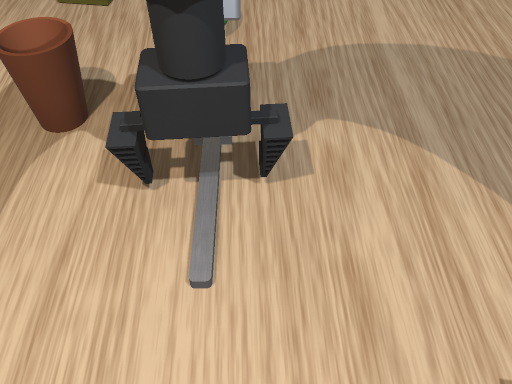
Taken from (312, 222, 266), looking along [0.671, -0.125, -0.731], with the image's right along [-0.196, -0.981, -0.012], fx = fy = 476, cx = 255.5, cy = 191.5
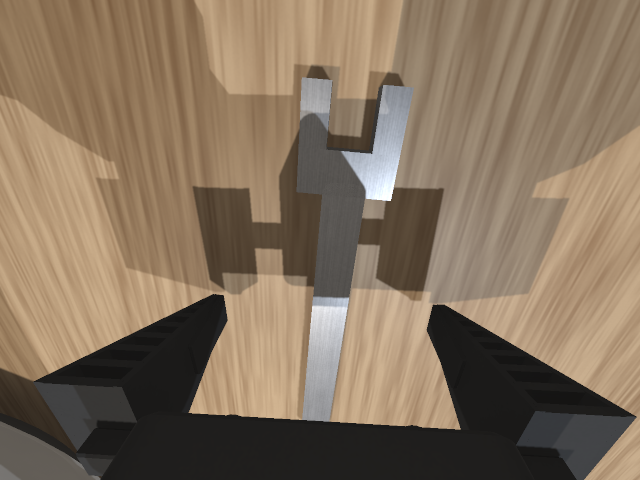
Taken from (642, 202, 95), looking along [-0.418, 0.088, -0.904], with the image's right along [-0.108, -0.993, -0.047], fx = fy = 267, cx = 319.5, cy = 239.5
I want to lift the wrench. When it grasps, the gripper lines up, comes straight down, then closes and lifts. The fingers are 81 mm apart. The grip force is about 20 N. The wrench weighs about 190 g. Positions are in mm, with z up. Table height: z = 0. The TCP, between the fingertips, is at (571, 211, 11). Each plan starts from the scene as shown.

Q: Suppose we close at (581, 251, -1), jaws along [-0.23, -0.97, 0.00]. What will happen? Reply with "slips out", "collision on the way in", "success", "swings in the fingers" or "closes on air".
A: collision on the way in

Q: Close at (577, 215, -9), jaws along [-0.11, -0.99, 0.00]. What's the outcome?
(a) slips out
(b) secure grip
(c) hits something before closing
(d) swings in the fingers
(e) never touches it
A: c

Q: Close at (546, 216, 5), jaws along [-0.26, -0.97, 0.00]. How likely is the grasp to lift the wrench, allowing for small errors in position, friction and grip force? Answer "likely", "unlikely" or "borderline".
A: likely

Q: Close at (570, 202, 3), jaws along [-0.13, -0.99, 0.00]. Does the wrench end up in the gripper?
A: Yes

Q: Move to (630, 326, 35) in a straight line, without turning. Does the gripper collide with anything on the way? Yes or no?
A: No

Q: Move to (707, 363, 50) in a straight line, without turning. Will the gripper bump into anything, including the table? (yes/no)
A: yes
